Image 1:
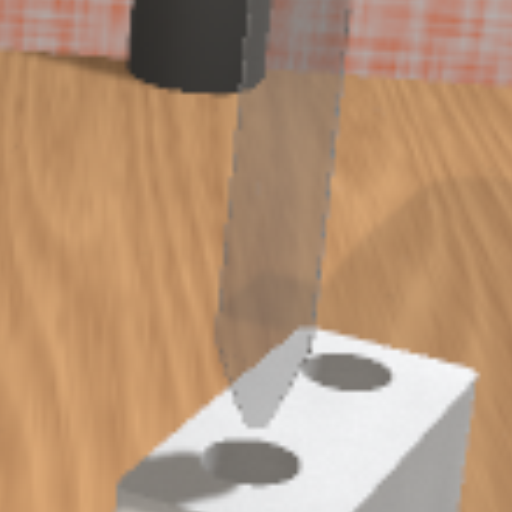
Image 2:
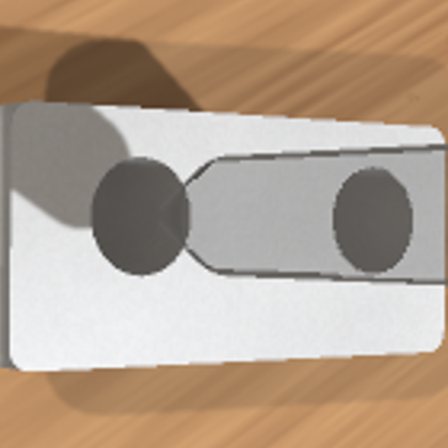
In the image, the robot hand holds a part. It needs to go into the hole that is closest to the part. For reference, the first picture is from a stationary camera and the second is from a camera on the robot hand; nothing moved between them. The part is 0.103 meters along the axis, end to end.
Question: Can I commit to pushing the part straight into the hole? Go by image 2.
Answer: Yes. It's lined up and straight, so push it straight in.
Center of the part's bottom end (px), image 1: [254, 423]
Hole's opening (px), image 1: [250, 461]
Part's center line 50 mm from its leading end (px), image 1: [288, 111]
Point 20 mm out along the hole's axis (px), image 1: [263, 341]
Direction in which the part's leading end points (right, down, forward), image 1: [-0.11, 0.95, 0.29]
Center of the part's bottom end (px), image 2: [169, 216]
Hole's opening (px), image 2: [142, 216]
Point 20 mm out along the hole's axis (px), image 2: [233, 215]
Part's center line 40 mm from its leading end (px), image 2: [377, 215]
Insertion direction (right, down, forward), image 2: [-0.62, 0.01, 0.78]
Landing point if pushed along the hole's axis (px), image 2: [142, 216]
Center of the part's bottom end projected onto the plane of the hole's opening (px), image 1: [250, 461]
